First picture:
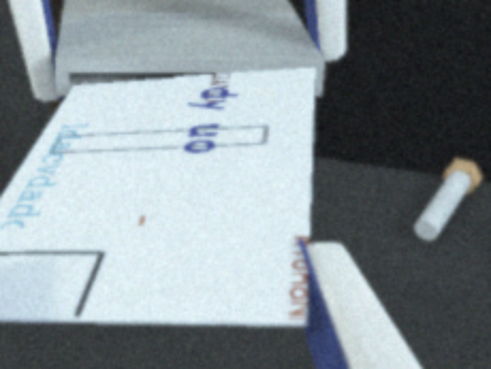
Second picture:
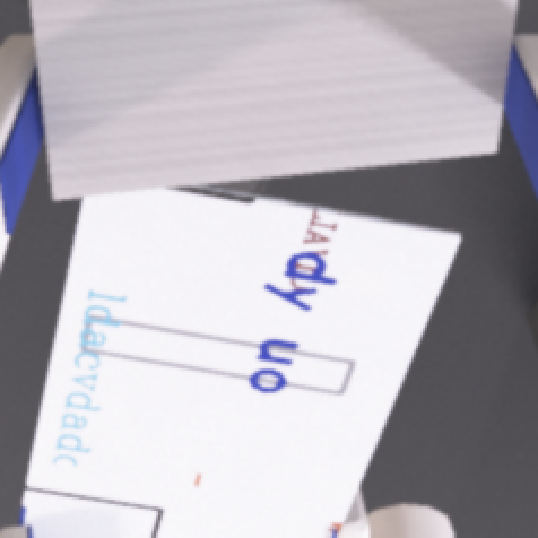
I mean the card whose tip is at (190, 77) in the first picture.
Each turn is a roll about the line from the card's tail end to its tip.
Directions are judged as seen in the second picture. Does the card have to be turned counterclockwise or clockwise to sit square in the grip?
counterclockwise
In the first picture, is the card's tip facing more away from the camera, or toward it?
away
